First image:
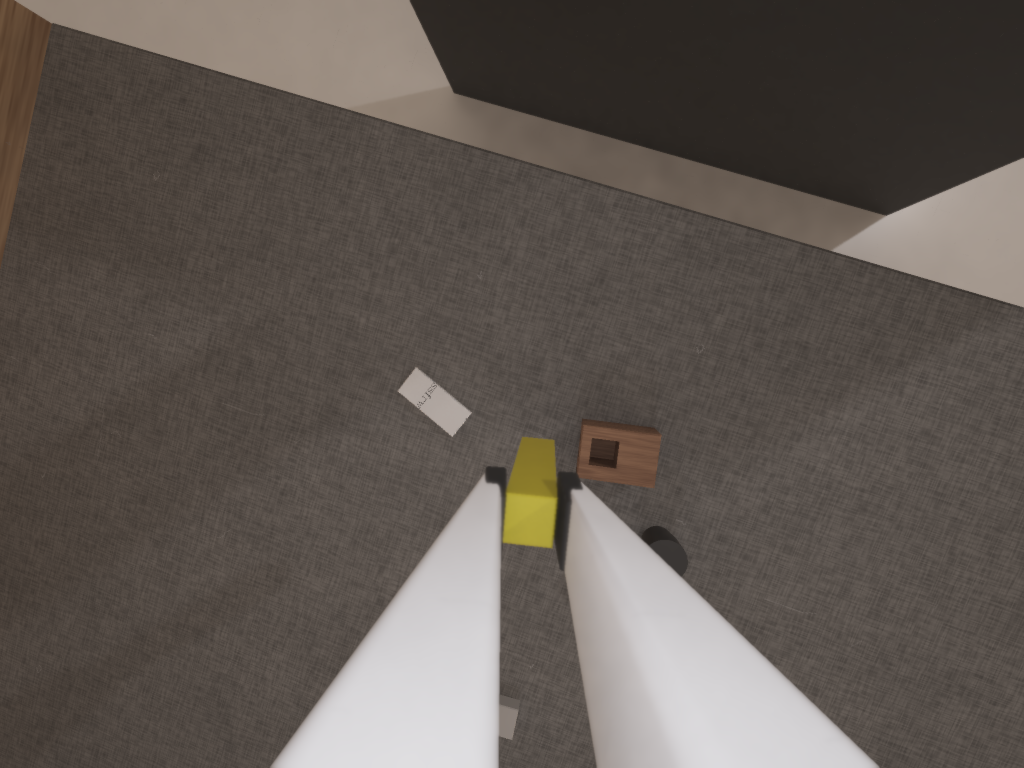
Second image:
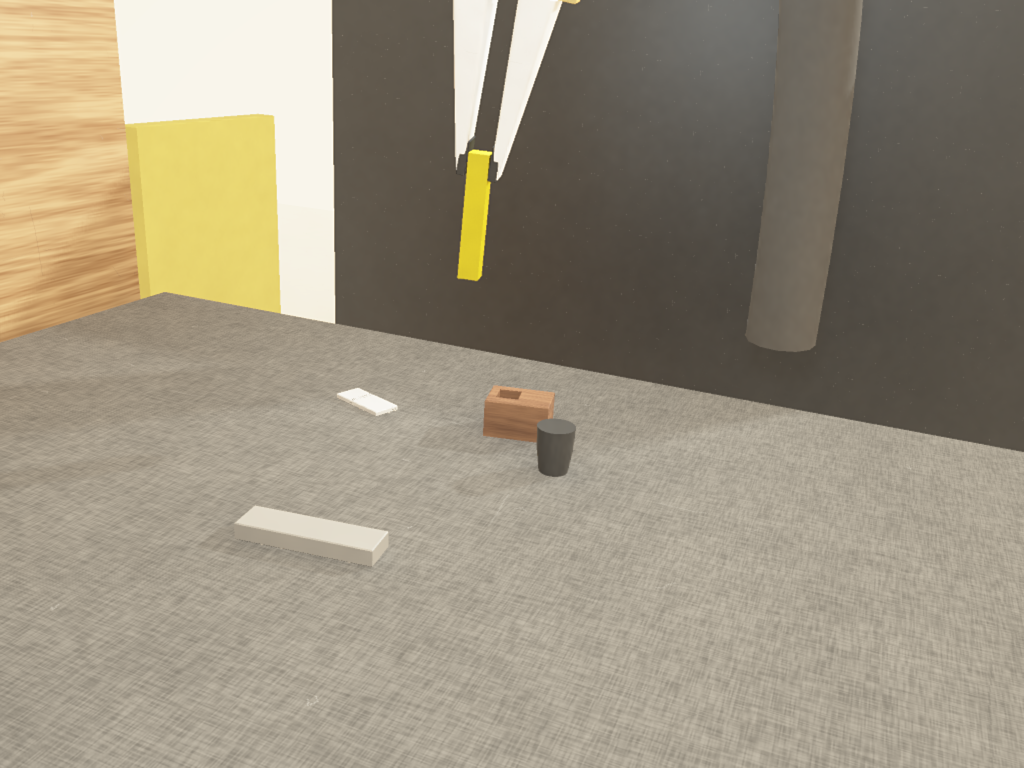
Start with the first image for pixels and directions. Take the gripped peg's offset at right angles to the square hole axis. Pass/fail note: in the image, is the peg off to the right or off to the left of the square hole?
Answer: Off to the left
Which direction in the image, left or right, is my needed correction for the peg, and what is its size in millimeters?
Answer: Right, 34.8 mm
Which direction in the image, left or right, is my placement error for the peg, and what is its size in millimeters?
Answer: Left, 34.8 mm
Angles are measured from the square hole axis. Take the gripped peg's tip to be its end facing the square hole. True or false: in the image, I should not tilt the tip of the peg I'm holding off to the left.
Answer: True
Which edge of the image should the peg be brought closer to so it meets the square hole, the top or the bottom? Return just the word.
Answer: bottom
